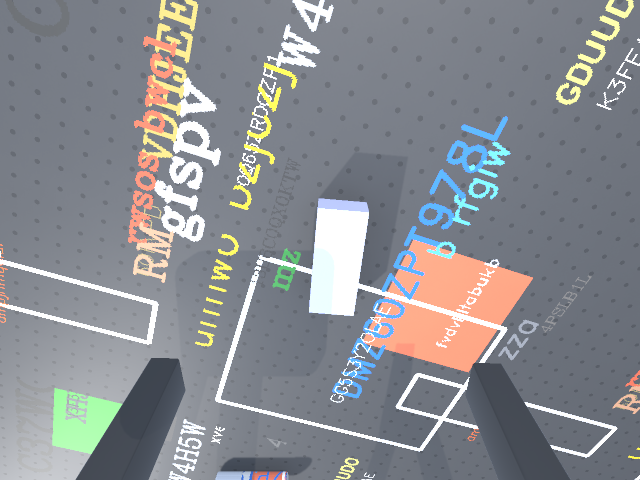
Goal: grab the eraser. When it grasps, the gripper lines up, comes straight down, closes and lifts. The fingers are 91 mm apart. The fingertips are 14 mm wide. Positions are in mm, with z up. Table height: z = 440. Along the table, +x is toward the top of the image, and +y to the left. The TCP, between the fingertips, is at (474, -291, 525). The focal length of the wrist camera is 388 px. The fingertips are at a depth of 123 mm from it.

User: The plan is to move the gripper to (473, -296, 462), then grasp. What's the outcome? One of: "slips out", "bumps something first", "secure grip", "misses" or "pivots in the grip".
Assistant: misses

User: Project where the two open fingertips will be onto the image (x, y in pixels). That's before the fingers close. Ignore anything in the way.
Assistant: (239, 274) and (436, 276)

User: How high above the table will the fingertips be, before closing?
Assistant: 22 mm

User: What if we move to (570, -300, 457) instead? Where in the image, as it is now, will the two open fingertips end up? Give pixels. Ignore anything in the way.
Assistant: (229, 40) and (479, 41)

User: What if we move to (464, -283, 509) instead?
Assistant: (178, 361) and (426, 365)

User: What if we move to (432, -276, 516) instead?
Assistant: (169, 436) and (404, 441)

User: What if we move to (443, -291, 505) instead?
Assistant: (211, 395) and (439, 399)

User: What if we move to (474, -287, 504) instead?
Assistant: (189, 333) and (439, 337)

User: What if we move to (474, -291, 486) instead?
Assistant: (214, 303) and (437, 306)

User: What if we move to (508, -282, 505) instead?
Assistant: (158, 252) and (439, 255)
